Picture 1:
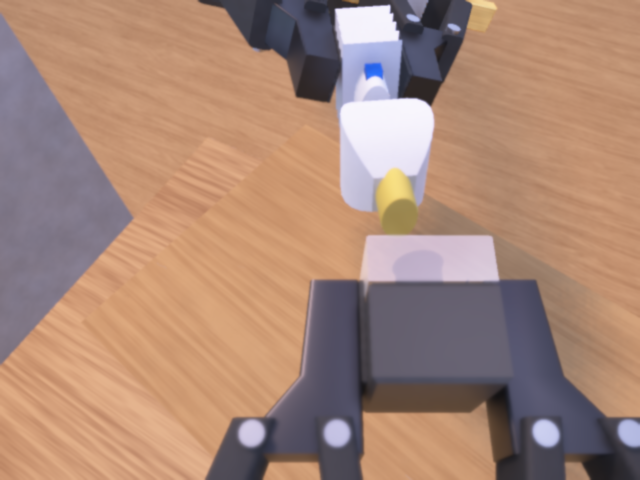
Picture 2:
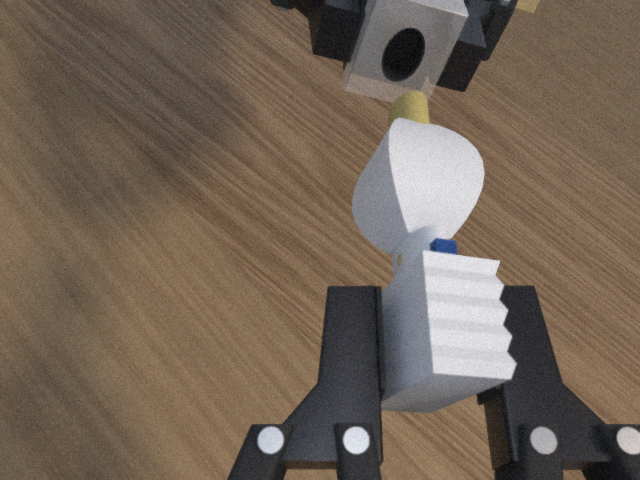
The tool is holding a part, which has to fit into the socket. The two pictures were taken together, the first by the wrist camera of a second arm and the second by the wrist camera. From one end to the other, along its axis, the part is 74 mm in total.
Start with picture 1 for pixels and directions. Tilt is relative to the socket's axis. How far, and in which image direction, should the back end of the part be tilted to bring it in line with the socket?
7° to the right
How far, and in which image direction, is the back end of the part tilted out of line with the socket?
7° to the left
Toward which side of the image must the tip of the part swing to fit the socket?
Left
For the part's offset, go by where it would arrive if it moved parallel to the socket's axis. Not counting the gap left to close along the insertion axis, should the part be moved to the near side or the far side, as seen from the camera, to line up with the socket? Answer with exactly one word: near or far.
near
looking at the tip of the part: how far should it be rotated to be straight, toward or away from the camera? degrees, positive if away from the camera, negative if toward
+14°
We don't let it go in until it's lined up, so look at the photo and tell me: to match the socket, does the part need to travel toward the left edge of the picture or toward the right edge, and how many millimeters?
Toward the right edge, 3.2 mm
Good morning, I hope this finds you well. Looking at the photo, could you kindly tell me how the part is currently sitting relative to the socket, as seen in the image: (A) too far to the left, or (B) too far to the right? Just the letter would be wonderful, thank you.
A
